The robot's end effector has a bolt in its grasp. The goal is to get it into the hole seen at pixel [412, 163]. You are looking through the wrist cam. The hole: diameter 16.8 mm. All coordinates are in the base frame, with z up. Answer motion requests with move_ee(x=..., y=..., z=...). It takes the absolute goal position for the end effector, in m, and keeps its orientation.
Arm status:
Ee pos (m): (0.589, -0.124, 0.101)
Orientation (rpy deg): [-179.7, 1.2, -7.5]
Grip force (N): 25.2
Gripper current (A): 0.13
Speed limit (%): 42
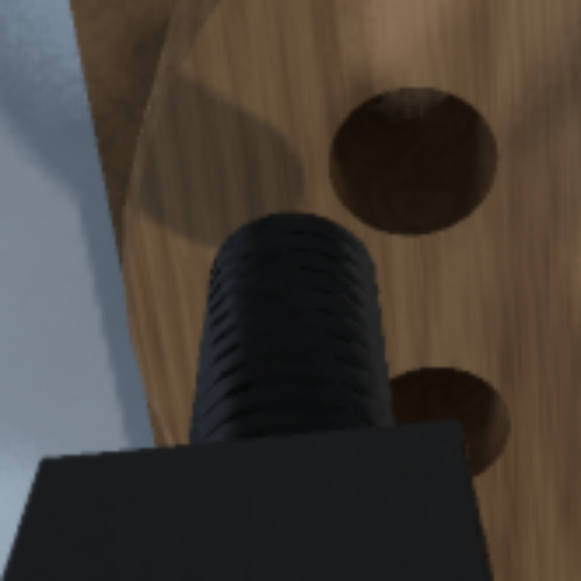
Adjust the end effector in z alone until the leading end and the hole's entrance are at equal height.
move_ee(x=0.589, y=-0.124, z=0.092)
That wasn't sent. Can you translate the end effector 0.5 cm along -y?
move_ee(x=0.589, y=-0.129, z=0.101)
